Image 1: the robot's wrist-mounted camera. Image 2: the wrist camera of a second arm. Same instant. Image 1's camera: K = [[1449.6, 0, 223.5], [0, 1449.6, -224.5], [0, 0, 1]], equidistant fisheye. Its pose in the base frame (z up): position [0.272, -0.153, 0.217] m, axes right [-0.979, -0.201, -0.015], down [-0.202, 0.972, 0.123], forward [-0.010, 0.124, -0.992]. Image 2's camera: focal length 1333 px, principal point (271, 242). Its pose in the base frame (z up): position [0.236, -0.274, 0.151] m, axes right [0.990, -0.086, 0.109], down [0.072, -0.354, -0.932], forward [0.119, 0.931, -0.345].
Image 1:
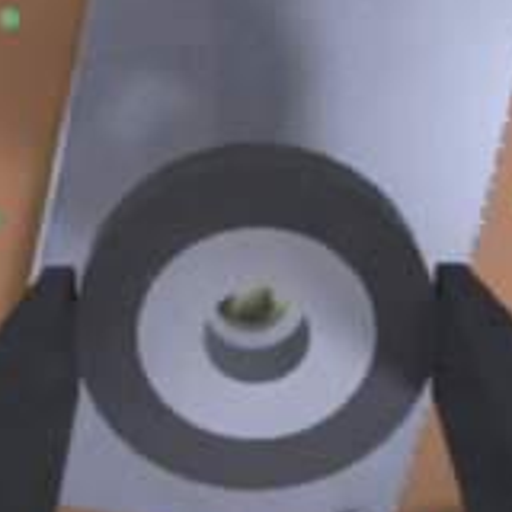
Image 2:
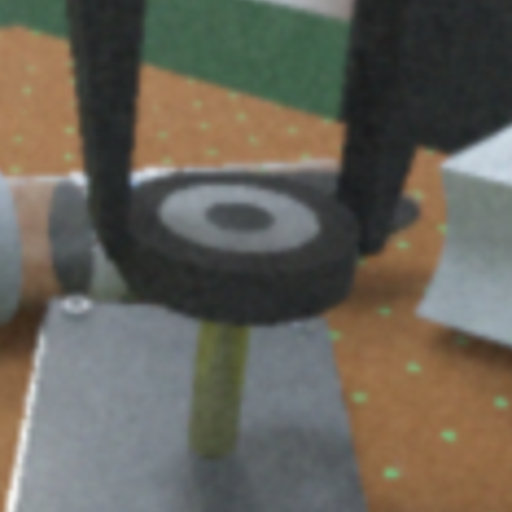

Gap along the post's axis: 0.31 cm
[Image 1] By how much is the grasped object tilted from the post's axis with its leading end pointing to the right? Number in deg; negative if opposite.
-0.4
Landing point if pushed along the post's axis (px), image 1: (253, 292)
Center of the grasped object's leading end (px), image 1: (254, 302)
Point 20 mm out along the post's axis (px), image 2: (243, 165)
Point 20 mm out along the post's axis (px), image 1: (256, 384)
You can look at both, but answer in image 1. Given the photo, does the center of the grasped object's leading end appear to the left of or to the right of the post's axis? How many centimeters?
Right, 0.02 cm
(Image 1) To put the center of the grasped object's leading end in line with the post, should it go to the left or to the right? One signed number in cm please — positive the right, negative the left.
-0.02
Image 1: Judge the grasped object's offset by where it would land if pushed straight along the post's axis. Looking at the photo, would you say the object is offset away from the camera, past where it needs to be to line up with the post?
No
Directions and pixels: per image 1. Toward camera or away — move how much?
1.7 mm away from the camera.
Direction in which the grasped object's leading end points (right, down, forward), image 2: [-0.11, 0.90, 0.42]
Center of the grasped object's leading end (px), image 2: (233, 269)
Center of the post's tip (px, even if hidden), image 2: (229, 282)
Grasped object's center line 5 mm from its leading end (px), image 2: (237, 240)
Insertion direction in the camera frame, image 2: [-0.11, 0.90, 0.42]
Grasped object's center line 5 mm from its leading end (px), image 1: (255, 321)
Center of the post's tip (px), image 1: (252, 305)
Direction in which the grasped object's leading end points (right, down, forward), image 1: [-0.01, -0.05, 1.00]
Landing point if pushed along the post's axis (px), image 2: (231, 287)
